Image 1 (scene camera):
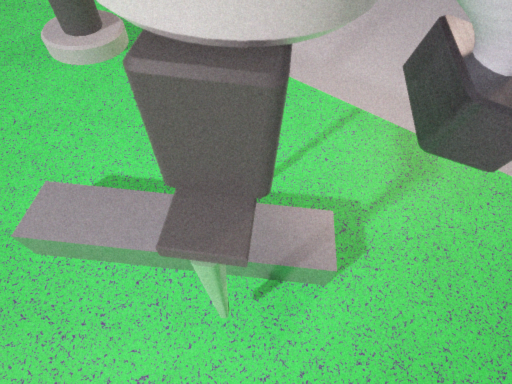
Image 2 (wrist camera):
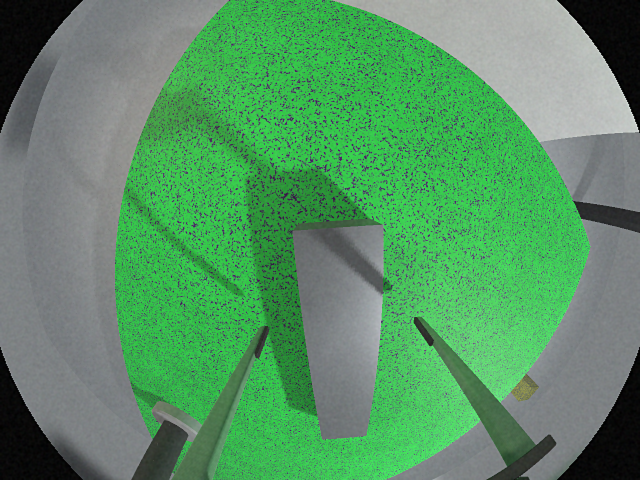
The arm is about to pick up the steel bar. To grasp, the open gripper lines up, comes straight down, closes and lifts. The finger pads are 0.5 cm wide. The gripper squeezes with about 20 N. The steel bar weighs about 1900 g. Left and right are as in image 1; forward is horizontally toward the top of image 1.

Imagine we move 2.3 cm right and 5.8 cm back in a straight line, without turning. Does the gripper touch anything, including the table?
Yes
